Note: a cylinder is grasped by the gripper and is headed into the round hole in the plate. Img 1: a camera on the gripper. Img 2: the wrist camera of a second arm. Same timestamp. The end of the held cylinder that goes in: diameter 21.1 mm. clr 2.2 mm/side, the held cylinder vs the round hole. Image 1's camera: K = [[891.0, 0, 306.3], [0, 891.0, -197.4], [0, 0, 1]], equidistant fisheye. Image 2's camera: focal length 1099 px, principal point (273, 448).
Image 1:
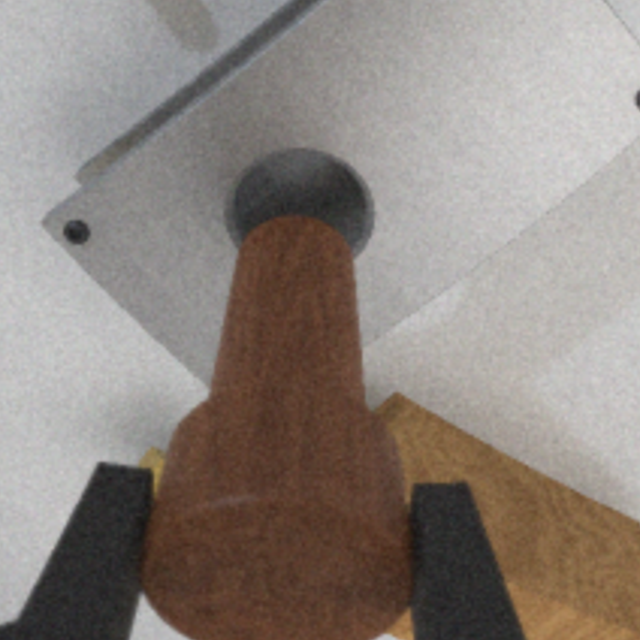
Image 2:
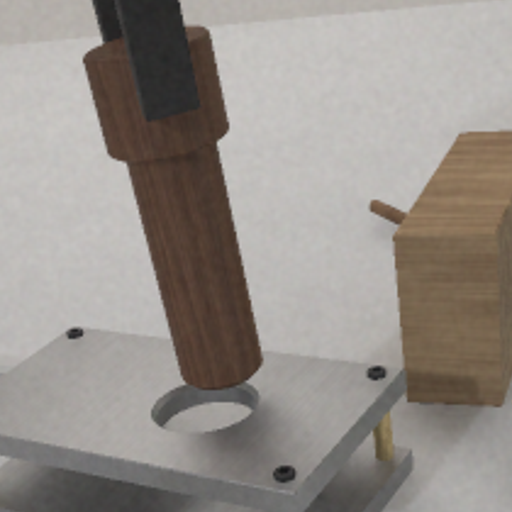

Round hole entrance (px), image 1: (299, 216)
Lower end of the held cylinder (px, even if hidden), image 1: (295, 262)
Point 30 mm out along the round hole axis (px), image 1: (292, 297)
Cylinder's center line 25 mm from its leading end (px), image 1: (291, 330)
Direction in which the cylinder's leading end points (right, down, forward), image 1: [0.01, 0.05, 1.00]
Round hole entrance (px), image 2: (205, 404)
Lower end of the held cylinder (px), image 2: (223, 373)
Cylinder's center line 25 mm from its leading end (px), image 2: (202, 283)
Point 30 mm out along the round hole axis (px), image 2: (184, 297)
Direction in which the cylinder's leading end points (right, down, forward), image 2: [0.18, 0.84, 0.51]
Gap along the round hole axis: 7 mm
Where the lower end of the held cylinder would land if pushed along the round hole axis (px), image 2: (228, 398)
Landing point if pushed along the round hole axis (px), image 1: (296, 244)
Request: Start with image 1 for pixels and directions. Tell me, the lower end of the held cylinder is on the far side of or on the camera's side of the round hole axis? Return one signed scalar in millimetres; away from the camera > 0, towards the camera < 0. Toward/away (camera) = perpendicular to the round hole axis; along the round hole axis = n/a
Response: 6
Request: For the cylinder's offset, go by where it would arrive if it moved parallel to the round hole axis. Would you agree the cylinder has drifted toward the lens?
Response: No
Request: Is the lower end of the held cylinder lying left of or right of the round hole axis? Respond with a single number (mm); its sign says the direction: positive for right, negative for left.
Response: 0
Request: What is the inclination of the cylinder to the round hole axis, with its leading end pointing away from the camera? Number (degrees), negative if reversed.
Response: 2.6
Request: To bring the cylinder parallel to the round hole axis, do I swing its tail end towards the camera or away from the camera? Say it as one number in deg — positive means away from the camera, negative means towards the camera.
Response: 2.6
